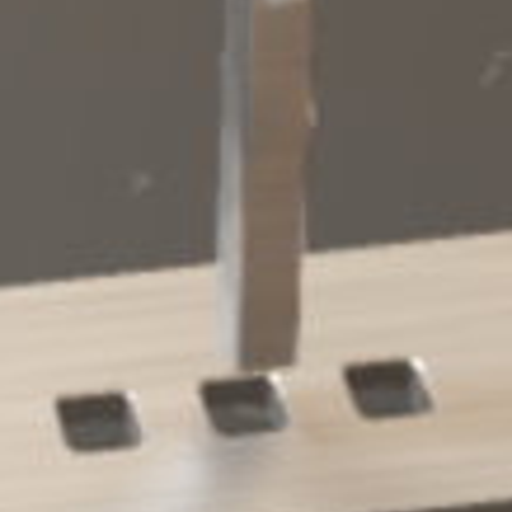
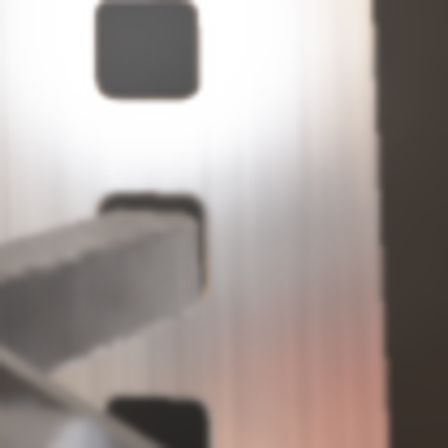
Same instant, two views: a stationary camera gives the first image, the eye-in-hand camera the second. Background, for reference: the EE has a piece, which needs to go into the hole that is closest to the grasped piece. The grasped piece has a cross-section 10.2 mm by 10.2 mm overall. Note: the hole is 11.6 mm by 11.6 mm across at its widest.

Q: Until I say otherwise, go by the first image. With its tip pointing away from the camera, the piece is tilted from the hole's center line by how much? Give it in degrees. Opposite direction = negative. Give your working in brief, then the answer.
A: If it were straight, the piece would be seen about 46° from end-on
It's seen about 66° from end-on
Its tail end leans 66 - 46 = 20° further from the camera, so its tip points nearer to the camera
=> -20
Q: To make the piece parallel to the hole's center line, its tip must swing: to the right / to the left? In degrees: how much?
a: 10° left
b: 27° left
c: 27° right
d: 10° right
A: a
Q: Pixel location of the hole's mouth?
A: (245, 403)
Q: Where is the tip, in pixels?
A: (256, 356)
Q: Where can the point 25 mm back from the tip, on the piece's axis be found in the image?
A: (263, 193)
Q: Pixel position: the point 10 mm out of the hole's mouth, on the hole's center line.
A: (256, 355)
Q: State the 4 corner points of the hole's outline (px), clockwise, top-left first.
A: (197, 380), (271, 371), (293, 427), (217, 435)
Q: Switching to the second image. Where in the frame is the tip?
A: (153, 260)
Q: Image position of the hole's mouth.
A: (152, 247)
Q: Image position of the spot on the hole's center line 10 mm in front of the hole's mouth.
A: (152, 259)
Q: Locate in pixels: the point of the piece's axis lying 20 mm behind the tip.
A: (76, 288)
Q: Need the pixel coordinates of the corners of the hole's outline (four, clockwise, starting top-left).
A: (98, 194), (203, 195), (206, 301), (100, 299)
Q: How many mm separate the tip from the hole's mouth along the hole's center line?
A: 10.0 mm
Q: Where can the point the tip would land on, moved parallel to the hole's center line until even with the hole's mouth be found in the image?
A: (152, 248)
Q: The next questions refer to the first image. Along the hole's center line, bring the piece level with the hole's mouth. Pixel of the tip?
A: (244, 404)
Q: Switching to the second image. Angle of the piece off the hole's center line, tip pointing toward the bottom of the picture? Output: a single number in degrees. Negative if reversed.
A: -1
